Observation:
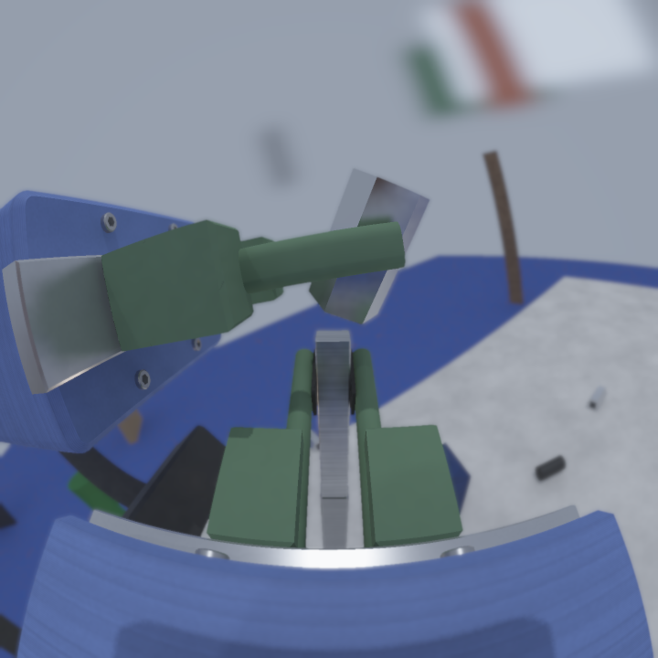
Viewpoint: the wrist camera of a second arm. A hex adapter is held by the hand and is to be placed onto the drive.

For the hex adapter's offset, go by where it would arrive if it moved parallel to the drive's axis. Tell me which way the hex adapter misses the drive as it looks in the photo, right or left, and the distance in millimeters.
Right, 2.9 millimeters
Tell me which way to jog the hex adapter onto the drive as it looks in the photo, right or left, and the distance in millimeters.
Left, 2.9 millimeters
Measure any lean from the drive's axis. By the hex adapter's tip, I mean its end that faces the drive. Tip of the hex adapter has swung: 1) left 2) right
1
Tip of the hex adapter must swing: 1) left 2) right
2
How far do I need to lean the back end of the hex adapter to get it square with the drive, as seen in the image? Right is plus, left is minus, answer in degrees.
-20.4°
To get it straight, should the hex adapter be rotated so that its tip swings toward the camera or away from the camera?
Toward the camera
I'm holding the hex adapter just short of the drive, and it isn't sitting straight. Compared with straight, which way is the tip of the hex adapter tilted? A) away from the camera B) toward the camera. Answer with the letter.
A
